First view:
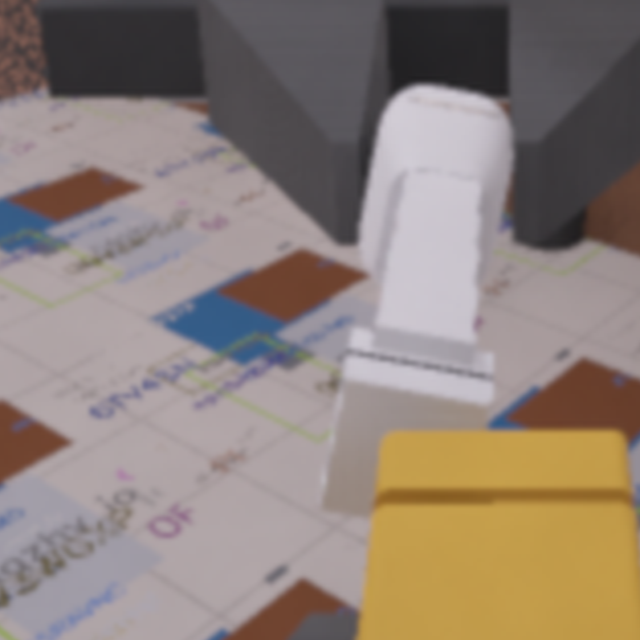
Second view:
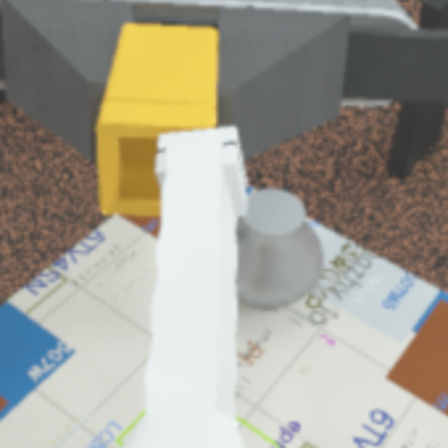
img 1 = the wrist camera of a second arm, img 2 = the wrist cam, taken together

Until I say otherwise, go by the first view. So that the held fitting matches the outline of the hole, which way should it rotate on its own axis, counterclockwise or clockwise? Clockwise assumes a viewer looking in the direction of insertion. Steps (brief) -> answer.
Across its tip, its midline runs from (332, 445) to (474, 470)
Matched to the hole, that would run from (331, 458) to (476, 457)
So it's rolled about 12° counterclockwise
Answer: clockwise
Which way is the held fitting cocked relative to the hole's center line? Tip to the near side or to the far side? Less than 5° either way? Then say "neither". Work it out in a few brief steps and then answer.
Tip at (403, 458)
50 mm back along its center line: (431, 233)
If it were straight, that would be at (432, 154)
The difference has a component of 74.1 px to the far side
At about 7.3 px/mm, that's 74.1 / 7.3 = 10.2 mm
Its back end leans asin(10.2 / 50) = 12° that way, so its tip points to the near side
Answer: near side
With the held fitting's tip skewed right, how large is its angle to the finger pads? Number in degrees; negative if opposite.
0
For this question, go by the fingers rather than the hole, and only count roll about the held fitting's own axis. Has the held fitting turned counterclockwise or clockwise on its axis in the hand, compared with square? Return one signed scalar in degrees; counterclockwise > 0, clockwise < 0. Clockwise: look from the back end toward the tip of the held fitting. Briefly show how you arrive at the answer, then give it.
Across its tip, its midline runs from (332, 445) to (474, 470)
Square in the fingers, that would run from (331, 458) to (476, 457)
So it's rolled about 12° counterclockwise
Answer: 12
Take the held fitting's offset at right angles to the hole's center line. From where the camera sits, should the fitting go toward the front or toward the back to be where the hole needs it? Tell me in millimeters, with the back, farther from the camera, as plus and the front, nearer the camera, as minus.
+4.7 mm
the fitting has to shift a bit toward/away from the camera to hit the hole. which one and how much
away, 4.7 mm
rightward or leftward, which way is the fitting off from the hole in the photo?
leftward
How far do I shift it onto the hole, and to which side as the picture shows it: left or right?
8.5 mm to the right
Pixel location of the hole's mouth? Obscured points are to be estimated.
(503, 523)
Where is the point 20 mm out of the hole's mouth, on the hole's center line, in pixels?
(502, 365)
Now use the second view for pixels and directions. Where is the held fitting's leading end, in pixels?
(204, 156)
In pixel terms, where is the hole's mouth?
(155, 172)
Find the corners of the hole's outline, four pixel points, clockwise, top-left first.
(117, 139), (194, 143), (191, 204), (118, 200)
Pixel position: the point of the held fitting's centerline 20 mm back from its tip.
(200, 252)
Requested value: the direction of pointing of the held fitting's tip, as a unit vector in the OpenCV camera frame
[0.00, -0.69, 0.72]
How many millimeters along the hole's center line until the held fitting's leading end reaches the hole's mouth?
1.8 mm
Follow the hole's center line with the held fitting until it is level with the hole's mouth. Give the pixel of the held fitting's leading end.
(204, 149)
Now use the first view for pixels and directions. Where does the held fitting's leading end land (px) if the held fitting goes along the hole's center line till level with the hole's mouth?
(402, 474)
